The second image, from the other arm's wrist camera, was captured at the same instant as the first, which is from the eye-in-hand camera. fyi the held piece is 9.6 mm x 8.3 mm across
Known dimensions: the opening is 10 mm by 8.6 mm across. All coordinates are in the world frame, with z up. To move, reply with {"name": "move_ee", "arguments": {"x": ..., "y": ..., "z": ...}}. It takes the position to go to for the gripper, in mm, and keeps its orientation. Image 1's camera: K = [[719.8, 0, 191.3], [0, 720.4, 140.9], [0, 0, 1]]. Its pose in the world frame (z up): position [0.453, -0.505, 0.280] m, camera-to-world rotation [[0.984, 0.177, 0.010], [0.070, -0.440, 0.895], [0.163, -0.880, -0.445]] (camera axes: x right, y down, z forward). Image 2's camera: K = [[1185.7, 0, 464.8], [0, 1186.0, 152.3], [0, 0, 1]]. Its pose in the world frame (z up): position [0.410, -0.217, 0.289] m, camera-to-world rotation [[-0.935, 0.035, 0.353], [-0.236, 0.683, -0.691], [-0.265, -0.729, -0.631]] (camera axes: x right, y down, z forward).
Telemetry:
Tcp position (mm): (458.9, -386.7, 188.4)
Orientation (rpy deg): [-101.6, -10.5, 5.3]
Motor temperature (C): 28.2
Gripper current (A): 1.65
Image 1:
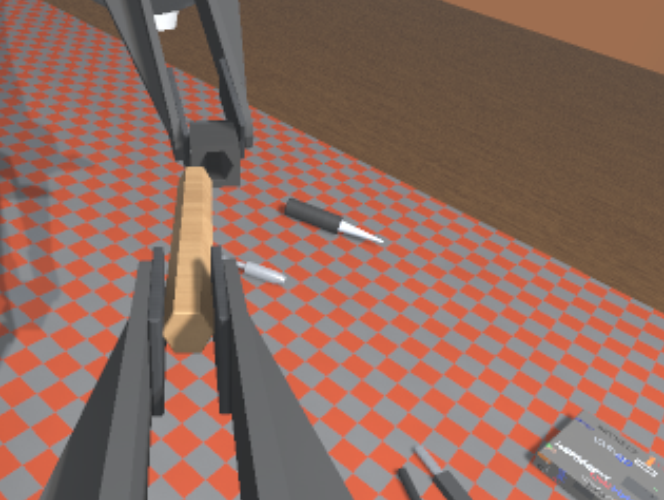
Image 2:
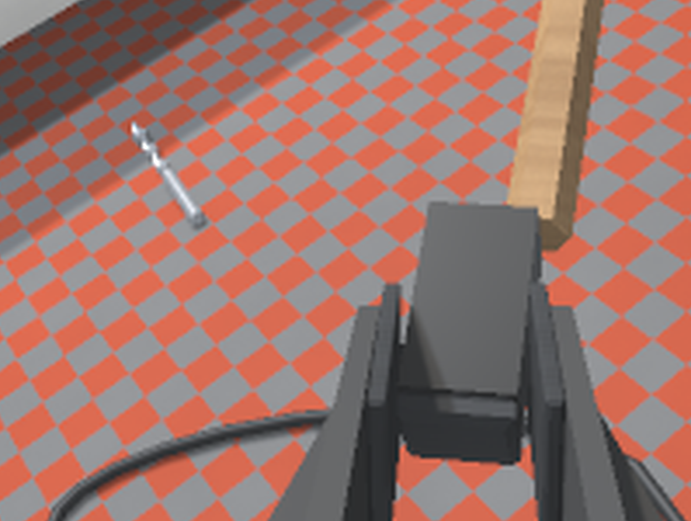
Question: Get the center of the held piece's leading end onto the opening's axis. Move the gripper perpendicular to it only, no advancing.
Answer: {"name": "move_ee", "arguments": {"x": 464.3, "y": -385.6, "z": 192.8}}

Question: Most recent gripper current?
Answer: 1.65 A

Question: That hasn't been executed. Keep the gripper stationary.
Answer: {"name": "move_ee", "arguments": {"x": 458.9, "y": -386.7, "z": 188.4}}
